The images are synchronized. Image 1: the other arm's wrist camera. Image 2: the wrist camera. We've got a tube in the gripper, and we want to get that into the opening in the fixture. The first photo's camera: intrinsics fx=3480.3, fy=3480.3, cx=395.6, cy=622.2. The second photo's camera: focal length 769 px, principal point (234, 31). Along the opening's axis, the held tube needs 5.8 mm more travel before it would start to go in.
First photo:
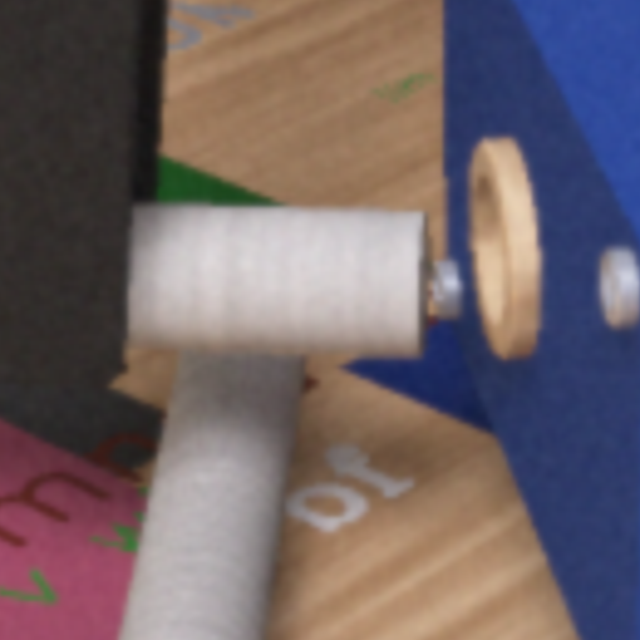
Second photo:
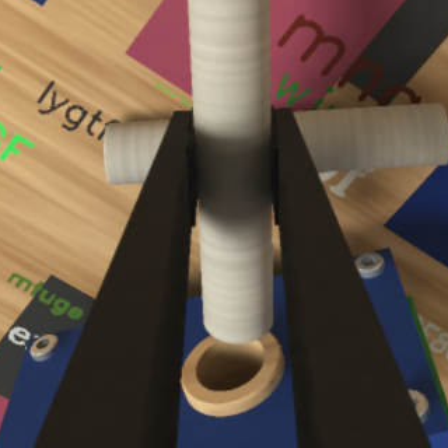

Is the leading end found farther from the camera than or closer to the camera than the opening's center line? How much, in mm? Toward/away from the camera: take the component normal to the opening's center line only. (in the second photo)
3.9 mm farther
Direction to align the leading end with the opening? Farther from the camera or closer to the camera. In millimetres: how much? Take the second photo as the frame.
3.9 mm closer
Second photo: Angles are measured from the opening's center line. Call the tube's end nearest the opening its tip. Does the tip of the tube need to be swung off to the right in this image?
Yes.
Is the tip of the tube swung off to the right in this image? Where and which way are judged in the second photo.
No.
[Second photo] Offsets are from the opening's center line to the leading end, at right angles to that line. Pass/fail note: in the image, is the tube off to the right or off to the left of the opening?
Off to the right
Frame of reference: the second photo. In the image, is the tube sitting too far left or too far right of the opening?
Right
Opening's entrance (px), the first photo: (489, 250)
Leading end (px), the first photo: (424, 284)
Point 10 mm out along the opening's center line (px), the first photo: (386, 259)
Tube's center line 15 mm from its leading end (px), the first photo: (270, 280)
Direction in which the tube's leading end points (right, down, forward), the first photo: [1.00, 0.04, -0.08]
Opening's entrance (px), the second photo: (230, 362)
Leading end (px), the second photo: (238, 318)
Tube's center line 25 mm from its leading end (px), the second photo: (235, 212)
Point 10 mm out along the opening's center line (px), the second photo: (215, 323)
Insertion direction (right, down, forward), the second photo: [0.29, 0.90, 0.32]
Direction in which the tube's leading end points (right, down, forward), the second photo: [0.03, 0.94, 0.34]
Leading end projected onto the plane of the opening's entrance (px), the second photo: (246, 340)
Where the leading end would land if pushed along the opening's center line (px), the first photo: (482, 279)
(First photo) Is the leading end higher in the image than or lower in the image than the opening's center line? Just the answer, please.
Lower
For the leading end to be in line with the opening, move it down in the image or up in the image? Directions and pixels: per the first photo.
Up
